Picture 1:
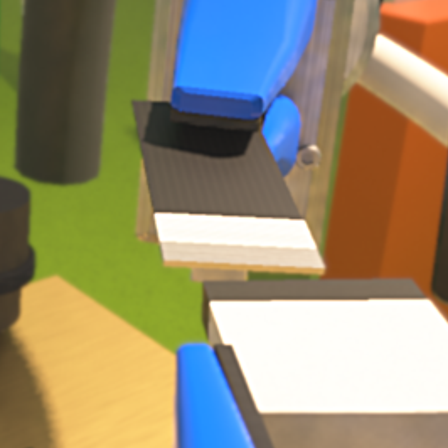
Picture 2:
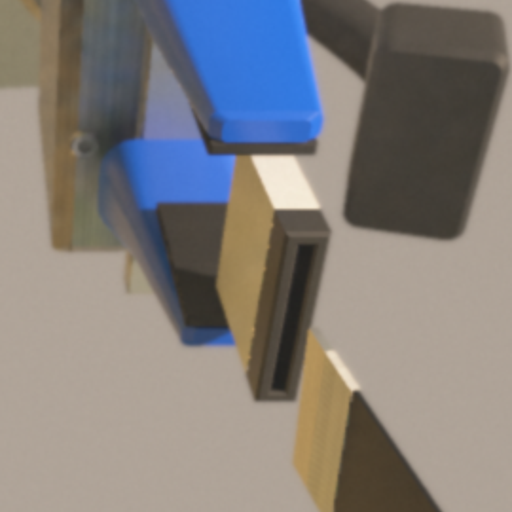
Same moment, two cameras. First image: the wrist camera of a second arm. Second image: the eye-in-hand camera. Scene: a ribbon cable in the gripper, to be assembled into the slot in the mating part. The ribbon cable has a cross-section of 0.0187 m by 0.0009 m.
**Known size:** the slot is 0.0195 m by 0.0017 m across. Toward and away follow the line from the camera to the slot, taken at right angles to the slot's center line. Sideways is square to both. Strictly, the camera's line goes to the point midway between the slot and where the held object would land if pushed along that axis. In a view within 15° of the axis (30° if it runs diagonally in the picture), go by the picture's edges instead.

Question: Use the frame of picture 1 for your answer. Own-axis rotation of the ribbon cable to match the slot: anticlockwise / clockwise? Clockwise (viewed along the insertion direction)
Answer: Clockwise
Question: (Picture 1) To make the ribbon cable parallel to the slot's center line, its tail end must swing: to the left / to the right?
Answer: Left
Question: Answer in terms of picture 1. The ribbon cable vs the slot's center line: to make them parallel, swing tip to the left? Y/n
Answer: No
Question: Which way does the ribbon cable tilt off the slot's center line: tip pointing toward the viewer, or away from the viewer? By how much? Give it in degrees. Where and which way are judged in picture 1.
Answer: 7 deg away
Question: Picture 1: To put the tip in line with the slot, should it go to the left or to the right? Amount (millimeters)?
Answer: 4 mm right
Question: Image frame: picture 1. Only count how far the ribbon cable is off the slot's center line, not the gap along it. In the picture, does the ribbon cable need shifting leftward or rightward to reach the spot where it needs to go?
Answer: It needs shifting rightward.
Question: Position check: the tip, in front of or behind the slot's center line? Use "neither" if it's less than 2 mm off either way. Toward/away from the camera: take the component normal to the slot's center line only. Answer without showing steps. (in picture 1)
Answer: In front
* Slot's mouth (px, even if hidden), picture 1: [303, 297]
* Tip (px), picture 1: [243, 267]
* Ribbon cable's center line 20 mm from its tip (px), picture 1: [215, 179]
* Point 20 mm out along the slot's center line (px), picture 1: [262, 221]
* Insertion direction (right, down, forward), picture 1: [-0.04, 0.33, -0.94]
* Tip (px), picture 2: [304, 397]
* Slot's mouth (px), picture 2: [291, 323]
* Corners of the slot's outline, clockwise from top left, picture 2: [298, 246], [315, 246], [285, 393], [270, 393]
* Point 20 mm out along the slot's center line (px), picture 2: [344, 452]
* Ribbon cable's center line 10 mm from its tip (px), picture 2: [344, 462]
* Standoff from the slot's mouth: 6 mm
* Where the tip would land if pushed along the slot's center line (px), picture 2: [290, 363]
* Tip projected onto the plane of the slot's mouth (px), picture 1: [255, 291]
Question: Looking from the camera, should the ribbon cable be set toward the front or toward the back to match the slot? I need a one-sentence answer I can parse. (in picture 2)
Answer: It should be set toward the front.
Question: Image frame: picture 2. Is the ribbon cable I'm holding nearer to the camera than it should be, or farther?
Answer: It's farther than it should be.
